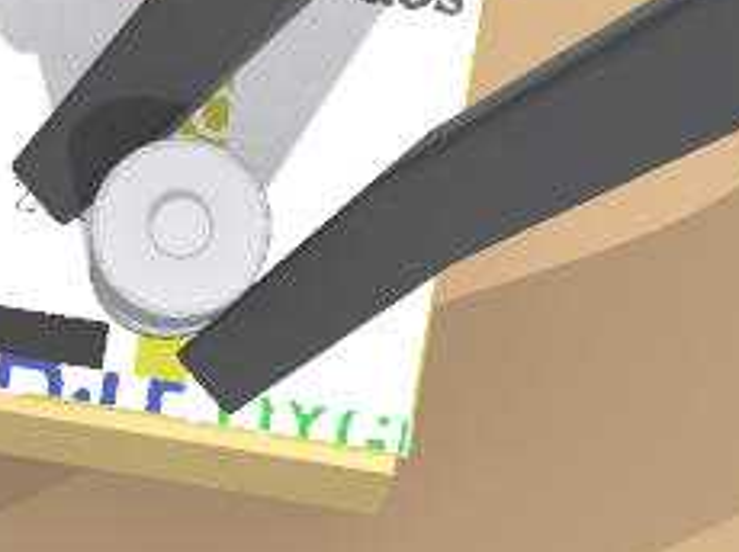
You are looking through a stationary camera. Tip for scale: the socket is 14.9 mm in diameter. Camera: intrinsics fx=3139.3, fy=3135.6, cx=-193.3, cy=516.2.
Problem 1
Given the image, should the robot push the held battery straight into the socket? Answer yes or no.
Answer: Yes. It's lined up and straight, so guide it straight in.

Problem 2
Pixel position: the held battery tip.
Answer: (166, 261)

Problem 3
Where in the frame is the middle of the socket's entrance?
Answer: (166, 261)

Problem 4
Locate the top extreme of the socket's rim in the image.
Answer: (166, 183)

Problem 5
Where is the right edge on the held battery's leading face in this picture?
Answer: (242, 260)

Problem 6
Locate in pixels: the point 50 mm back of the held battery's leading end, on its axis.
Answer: (180, 227)

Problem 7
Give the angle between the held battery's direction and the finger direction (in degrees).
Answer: 47.7°

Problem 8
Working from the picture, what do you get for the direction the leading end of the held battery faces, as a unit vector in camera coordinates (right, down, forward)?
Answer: [0.09, -0.03, 1.00]

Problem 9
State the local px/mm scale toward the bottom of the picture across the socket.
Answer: 10.5

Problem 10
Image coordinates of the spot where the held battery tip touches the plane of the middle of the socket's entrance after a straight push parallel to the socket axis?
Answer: (166, 261)

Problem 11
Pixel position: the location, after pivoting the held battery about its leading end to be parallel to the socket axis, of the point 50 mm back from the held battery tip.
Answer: (180, 227)
